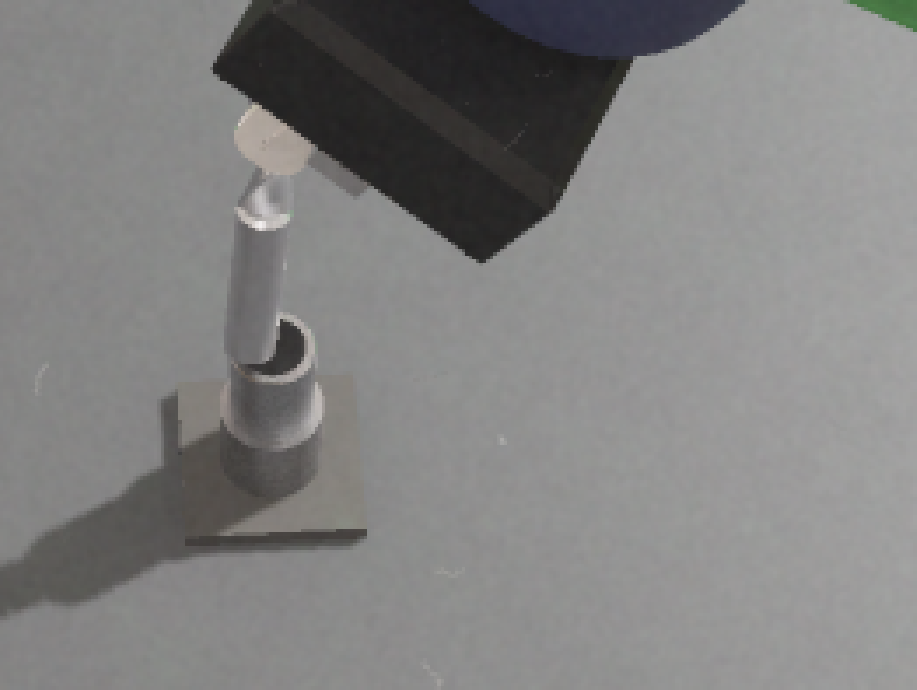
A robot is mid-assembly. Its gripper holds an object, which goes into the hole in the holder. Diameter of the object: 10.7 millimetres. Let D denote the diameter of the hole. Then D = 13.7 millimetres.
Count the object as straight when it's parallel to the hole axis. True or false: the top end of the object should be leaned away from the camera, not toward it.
False

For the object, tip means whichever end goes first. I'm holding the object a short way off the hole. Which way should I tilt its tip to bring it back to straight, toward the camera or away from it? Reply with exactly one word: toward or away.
away

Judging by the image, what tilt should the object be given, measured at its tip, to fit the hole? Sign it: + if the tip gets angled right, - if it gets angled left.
4°

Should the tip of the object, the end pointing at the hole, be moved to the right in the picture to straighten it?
Yes

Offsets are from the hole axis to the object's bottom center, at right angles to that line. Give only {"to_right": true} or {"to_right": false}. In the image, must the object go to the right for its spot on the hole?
{"to_right": true}

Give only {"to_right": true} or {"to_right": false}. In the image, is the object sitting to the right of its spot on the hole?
{"to_right": false}

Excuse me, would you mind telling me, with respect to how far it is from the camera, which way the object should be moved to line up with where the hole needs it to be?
Farther from the camera

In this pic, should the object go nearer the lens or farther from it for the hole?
Farther

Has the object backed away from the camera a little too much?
No
